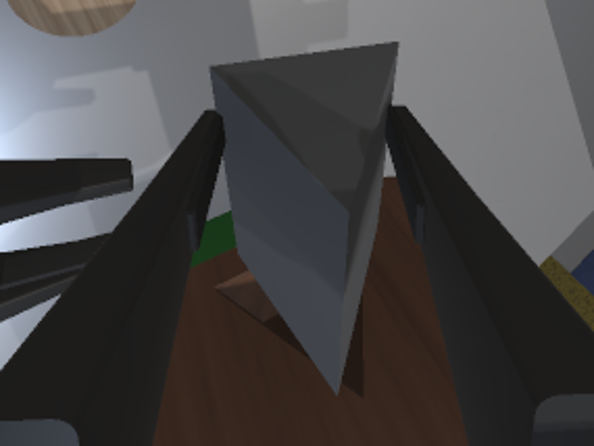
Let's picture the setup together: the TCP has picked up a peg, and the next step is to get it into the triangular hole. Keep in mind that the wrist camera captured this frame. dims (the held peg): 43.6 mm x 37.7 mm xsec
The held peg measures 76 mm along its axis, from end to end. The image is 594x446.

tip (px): [317, 283]
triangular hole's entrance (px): [311, 289]
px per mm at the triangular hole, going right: 3.4
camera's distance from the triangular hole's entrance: 16.9 cm
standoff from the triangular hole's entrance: 0.5 cm
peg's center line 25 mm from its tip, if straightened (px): [309, 218]
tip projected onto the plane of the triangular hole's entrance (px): [318, 295]
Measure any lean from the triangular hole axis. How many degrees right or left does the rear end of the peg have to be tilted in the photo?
4° left.
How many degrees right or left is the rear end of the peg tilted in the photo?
4° right.
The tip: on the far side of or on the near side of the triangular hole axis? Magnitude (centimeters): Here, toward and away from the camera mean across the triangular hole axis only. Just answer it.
0.2 cm to the near side
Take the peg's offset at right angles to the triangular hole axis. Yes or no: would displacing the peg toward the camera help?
No
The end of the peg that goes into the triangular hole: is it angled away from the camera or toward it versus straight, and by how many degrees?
Away from the camera, 11°
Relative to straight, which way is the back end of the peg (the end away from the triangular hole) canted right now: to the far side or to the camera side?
Camera side
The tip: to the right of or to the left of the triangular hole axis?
right
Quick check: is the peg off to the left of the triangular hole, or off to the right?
It's off to the right.
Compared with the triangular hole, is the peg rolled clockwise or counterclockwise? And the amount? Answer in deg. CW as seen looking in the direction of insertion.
15° clockwise
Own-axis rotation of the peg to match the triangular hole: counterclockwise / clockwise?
counterclockwise
